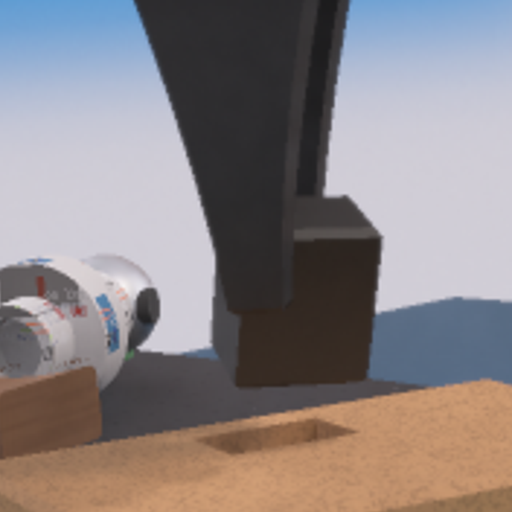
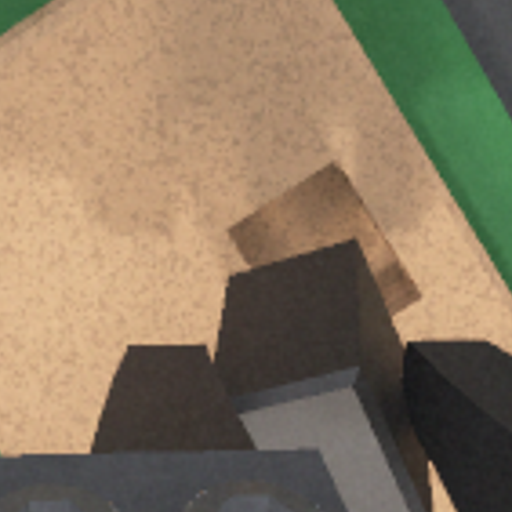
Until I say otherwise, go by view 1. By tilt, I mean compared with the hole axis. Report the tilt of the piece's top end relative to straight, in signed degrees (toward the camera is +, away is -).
+15.9°
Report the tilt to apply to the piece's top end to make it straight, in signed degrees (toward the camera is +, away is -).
-15.9°
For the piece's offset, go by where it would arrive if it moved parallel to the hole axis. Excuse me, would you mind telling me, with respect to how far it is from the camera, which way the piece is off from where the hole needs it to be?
Too near the camera
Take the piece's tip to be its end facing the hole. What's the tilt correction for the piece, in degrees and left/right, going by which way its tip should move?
8.7° right
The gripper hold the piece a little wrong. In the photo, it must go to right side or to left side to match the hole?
Left side
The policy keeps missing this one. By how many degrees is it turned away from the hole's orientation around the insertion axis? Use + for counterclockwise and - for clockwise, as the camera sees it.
-8.9°
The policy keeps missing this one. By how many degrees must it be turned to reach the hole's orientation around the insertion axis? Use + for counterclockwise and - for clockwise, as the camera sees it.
8.9°
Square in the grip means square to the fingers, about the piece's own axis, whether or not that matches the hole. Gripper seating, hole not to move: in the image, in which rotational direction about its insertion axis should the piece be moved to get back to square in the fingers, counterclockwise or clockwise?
Clockwise
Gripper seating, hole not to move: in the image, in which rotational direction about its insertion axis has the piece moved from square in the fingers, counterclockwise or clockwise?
Counterclockwise
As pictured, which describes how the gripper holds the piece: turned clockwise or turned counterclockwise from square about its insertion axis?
It's held turned counterclockwise from square.
